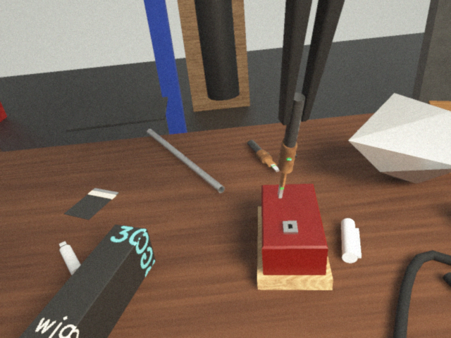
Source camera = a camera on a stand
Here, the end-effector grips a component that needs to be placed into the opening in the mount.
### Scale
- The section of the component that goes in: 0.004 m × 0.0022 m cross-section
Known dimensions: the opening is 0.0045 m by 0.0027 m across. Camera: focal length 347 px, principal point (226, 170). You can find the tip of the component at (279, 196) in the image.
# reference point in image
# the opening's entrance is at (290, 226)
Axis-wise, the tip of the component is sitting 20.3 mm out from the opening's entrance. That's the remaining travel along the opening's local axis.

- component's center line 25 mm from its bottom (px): (286, 162)
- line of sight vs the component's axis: 46 degrees
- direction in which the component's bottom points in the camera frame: [-0.03, 0.75, 0.66]
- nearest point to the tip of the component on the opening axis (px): (290, 198)
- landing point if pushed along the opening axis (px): (280, 223)

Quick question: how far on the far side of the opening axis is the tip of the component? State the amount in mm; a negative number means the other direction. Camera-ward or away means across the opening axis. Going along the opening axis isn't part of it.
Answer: 2.5

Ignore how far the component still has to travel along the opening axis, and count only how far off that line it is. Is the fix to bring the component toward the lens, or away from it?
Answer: Toward the lens, 2.5 mm.

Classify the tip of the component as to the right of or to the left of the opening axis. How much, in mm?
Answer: 5.9 mm left

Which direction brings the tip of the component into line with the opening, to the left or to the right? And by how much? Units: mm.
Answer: 5.9 mm right

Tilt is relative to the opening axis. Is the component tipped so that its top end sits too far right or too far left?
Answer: right

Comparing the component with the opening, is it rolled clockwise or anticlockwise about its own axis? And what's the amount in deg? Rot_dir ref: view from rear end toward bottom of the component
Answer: Hard to tell from this view: somewhere between 36 degrees clockwise and 17 degrees anticlockwise. A closer look or another angle would help.

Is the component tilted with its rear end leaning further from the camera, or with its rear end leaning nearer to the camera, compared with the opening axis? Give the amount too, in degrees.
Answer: 9 degrees nearer

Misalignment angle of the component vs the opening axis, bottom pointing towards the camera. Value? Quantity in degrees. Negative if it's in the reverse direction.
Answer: -9
